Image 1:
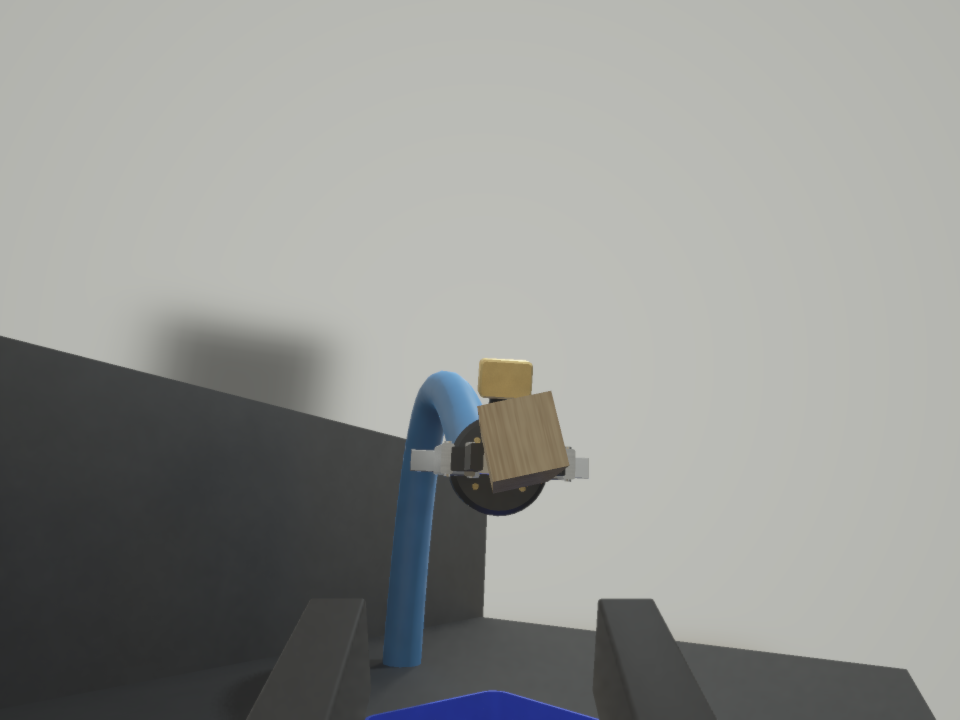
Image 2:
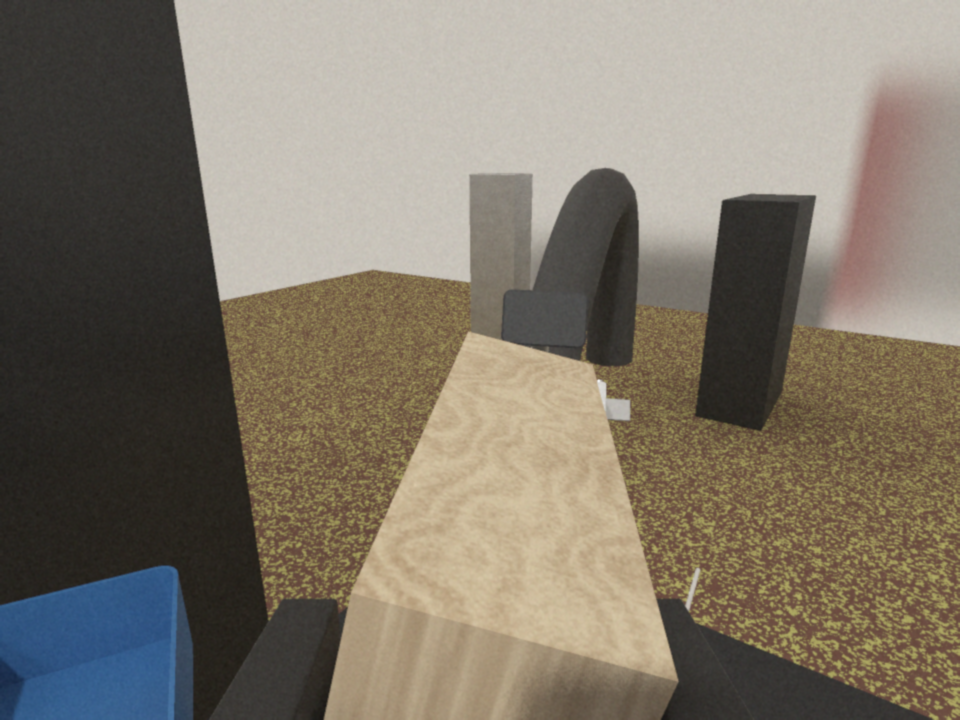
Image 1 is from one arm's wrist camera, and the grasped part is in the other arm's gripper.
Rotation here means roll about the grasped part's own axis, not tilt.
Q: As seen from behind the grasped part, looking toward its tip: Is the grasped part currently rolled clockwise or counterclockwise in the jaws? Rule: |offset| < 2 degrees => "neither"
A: clockwise
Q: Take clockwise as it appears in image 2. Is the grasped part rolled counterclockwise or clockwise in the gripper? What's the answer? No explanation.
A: clockwise
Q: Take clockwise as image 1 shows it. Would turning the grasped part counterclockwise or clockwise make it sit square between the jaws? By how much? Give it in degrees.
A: clockwise, 14 degrees
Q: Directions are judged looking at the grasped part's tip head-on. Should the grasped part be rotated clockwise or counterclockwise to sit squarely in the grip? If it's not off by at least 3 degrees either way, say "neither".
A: clockwise
